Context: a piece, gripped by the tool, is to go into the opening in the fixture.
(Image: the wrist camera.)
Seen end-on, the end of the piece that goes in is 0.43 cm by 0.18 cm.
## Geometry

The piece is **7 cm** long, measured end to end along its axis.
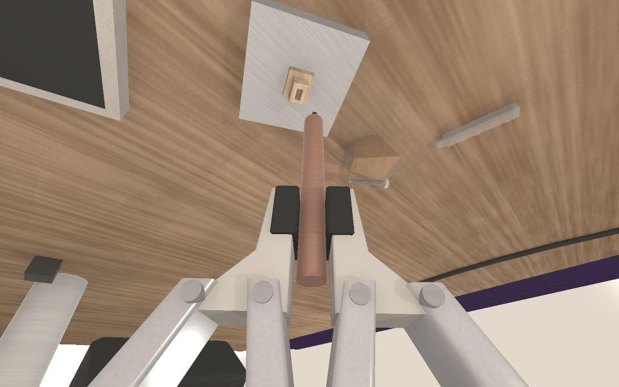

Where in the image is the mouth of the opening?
[298, 94]

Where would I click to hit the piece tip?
[313, 116]

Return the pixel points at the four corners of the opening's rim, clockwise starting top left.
[297, 88], [303, 89], [299, 100], [294, 99]

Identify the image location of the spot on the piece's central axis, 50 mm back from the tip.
[312, 215]

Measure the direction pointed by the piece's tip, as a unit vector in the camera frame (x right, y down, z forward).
[0.02, -0.79, 0.61]

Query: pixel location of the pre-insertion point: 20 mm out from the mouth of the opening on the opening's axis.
[301, 124]

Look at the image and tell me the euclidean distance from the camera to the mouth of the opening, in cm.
10.9 cm

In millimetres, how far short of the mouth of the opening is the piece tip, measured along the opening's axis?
2.6 mm

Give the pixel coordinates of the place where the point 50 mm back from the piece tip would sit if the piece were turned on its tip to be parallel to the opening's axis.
[327, 213]

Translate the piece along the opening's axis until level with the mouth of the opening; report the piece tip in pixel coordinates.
[313, 112]

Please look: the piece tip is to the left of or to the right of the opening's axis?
Right

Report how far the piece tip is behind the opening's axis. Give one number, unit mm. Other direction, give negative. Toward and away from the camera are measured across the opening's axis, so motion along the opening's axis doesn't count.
9.0

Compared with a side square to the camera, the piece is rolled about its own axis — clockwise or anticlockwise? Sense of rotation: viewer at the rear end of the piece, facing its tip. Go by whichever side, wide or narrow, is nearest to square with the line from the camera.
Clockwise

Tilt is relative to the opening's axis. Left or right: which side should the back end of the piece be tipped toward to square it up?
Right

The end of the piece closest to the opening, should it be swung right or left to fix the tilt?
It should be swung left.

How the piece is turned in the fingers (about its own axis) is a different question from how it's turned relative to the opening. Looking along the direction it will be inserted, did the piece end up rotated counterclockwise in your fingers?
No

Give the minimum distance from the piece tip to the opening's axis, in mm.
10.4 mm
